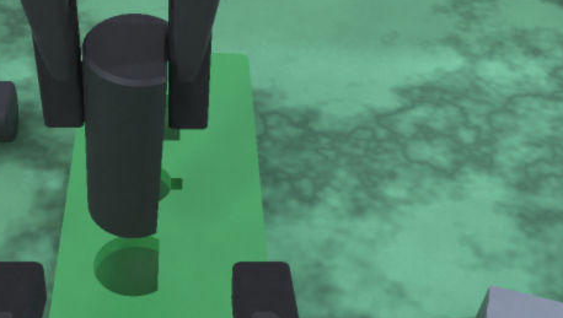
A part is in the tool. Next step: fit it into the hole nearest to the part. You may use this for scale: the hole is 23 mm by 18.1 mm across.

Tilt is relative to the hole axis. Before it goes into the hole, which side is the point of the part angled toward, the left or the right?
It's angled toward the left.

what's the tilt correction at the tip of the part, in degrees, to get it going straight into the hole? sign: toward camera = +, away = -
+6.4°

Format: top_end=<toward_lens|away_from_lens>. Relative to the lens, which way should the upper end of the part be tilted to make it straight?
top_end=away_from_lens

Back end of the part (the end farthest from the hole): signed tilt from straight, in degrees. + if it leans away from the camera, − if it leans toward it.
-6.4°
